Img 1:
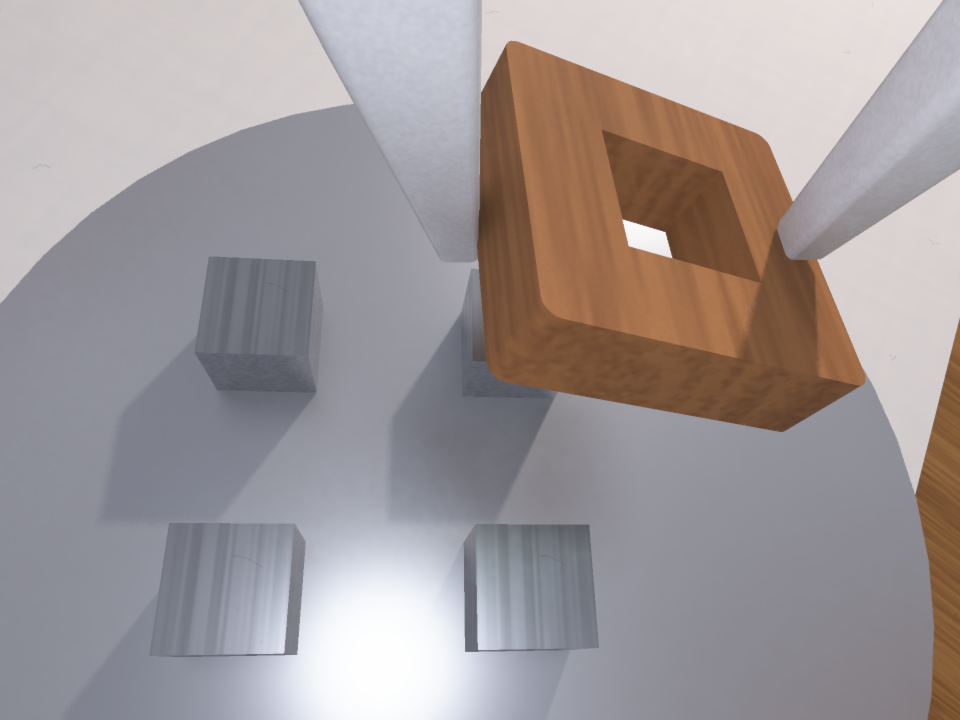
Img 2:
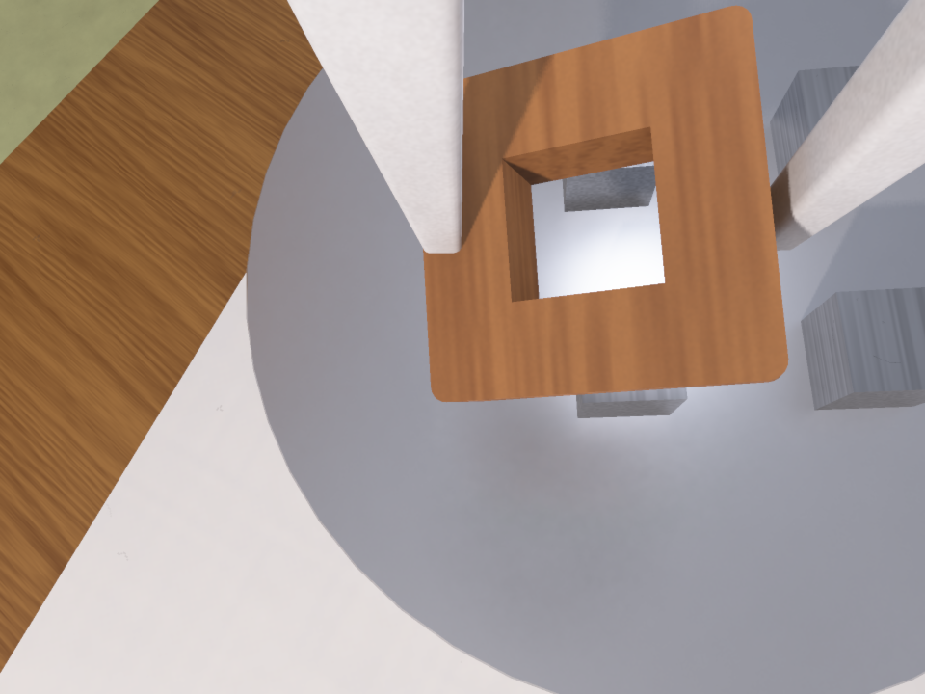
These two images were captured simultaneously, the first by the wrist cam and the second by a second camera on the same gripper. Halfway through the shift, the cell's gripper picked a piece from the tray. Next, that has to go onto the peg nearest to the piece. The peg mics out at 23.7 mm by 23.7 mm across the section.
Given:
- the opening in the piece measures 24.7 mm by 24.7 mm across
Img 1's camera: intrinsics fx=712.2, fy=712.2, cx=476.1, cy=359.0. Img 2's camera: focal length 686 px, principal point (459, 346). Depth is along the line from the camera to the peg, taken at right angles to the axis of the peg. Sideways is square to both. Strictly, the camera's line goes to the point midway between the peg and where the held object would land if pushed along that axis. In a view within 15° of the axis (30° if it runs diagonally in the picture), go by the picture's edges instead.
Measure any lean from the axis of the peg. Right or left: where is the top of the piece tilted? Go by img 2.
left
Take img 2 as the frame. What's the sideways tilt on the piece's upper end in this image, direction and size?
Left, 13°
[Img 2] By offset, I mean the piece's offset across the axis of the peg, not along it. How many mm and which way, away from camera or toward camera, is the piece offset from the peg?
7 mm away from the camera.
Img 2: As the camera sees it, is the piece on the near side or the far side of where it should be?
the far side
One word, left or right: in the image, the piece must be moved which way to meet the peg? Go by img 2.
right
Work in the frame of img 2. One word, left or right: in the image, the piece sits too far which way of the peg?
left
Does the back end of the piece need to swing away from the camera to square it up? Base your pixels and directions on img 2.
Yes
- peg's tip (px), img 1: (522, 315)
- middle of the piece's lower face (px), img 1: (622, 268)
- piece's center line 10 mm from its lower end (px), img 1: (656, 230)
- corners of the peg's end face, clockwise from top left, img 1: (471, 268), (569, 273), (576, 364), (472, 361)
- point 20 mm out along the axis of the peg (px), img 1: (540, 272)
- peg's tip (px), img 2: (630, 351)
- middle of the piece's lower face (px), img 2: (600, 238)
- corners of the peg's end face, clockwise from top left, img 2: (576, 305), (677, 300), (687, 398), (582, 402)
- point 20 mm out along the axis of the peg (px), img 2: (642, 326)
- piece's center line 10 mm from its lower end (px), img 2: (587, 225)
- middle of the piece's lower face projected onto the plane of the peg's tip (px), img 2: (586, 308)
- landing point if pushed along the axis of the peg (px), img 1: (565, 360)
